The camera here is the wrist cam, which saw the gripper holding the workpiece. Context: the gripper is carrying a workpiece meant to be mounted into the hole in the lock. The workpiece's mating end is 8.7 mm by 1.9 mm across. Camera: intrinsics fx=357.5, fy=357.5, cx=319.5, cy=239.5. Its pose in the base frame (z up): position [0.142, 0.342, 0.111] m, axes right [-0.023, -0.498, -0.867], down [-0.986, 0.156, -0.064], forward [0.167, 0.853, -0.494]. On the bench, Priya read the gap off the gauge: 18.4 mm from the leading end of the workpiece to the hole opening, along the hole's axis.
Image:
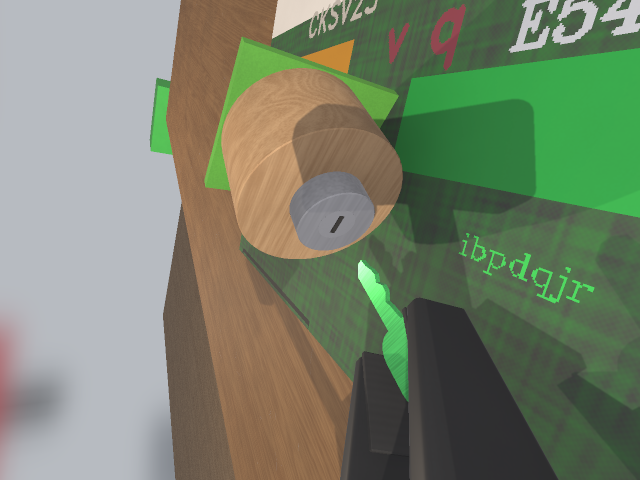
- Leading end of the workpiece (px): (361, 262)
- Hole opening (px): (337, 224)
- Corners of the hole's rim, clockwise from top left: (339, 215), (344, 216), (334, 232), (329, 232)
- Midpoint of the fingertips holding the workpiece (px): (404, 336)
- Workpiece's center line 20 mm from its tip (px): (389, 311)
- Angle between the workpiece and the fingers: 25.8°
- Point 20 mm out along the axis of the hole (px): (355, 265)
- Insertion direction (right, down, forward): [-0.29, -0.74, 0.61]
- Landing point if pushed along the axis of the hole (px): (344, 225)
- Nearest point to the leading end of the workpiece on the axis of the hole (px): (353, 262)

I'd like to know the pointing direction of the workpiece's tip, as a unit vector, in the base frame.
[0.83, 0.54, 0.12]

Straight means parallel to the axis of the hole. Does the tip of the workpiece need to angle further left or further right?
Further right

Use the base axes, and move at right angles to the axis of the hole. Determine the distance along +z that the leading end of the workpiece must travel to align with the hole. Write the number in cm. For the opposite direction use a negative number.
0.32

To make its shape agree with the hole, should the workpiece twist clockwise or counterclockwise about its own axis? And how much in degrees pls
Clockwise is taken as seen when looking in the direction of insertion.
3.5° clockwise

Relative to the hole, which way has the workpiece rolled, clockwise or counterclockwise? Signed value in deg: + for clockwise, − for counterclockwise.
-3.5

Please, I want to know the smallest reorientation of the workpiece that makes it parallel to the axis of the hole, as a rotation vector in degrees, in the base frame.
[-4, 6, 0]

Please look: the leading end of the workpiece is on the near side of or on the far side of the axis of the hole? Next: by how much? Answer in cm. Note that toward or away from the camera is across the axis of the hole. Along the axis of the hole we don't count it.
0.22 cm to the far side

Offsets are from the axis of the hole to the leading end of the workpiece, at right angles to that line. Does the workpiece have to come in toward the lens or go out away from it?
in

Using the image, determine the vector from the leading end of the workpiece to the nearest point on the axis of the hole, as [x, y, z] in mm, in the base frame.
[0.0, 0.0, 3.2]

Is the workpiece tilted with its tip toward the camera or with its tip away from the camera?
It's tilted 5.1° with its tip toward the camera.

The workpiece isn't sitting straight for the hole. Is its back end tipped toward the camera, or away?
Away
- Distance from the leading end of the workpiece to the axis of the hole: 0.32 cm
